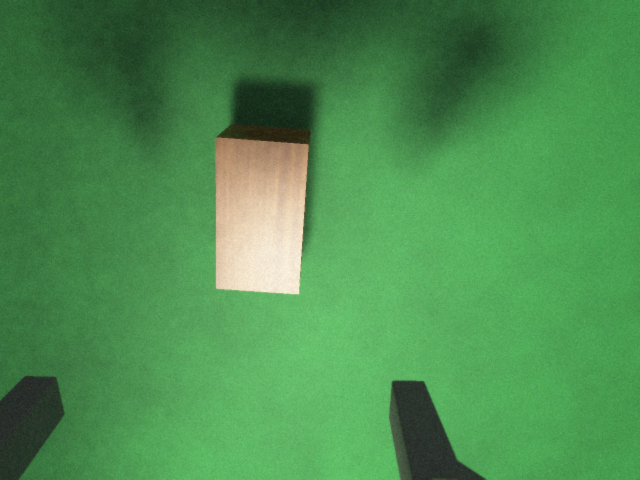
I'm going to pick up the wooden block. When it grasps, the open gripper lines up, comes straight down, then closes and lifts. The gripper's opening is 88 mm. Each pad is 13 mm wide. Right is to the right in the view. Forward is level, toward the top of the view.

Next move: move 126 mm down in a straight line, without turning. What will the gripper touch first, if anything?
The table
